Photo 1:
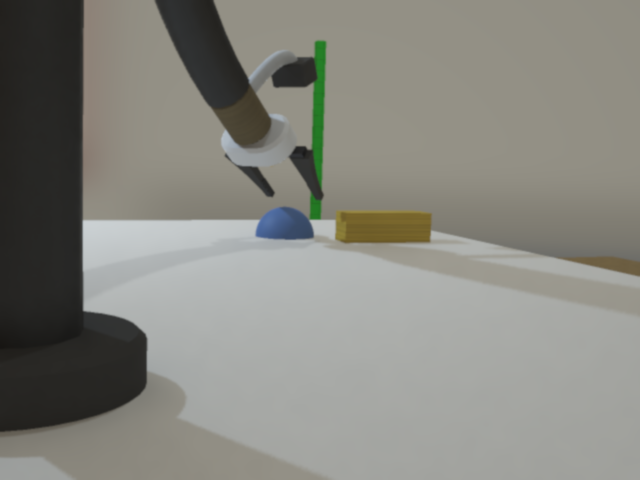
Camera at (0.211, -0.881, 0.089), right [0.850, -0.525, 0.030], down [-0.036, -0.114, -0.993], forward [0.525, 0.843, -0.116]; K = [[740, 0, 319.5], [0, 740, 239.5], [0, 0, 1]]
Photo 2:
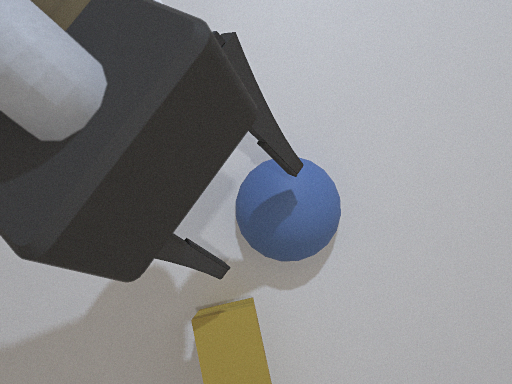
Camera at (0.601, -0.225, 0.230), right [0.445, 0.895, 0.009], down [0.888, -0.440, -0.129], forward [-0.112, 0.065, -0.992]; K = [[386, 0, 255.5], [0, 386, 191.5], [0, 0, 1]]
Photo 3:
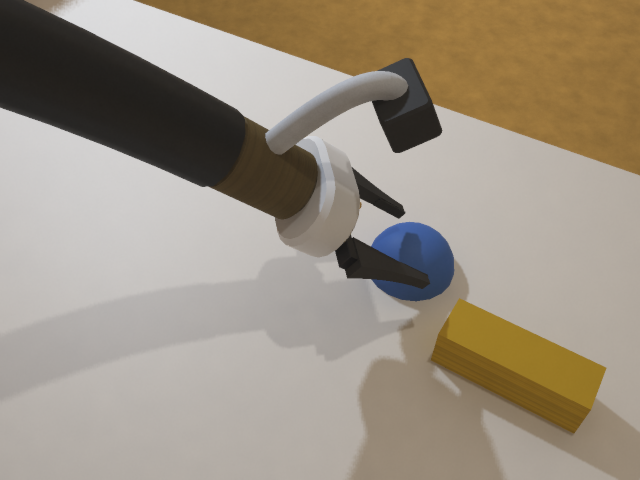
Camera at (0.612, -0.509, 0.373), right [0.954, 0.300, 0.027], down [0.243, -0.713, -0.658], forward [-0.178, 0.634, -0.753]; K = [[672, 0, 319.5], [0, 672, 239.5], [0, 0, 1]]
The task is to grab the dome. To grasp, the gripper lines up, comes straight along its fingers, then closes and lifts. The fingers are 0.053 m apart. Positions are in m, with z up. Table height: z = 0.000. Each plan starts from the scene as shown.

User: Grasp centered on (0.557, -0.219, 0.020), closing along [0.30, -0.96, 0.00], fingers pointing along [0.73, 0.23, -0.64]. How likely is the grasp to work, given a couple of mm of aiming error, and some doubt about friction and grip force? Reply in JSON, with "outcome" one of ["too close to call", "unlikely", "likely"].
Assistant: {"outcome": "unlikely"}

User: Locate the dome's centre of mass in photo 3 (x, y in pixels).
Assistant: (412, 255)

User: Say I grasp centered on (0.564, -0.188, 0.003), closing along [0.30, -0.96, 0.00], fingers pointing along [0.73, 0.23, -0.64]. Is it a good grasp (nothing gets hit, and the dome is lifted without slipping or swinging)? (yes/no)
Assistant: no
